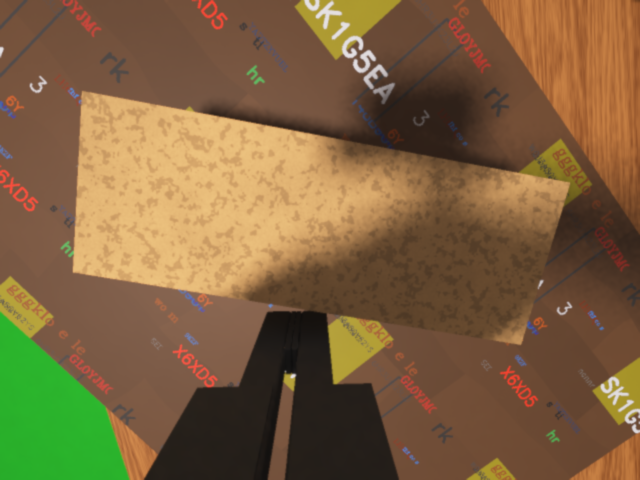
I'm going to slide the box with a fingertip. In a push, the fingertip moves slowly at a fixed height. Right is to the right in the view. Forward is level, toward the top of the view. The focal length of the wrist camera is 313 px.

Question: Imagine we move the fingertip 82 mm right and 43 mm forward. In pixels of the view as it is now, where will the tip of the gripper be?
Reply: [470, 234]

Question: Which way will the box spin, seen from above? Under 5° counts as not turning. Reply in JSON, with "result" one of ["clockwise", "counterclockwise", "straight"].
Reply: {"result": "counterclockwise"}

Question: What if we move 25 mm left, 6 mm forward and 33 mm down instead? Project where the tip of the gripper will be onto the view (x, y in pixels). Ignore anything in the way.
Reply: [257, 288]

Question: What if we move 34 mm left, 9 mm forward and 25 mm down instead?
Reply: [237, 288]

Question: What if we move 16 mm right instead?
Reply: [328, 320]

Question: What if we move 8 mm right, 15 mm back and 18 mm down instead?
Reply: [313, 333]
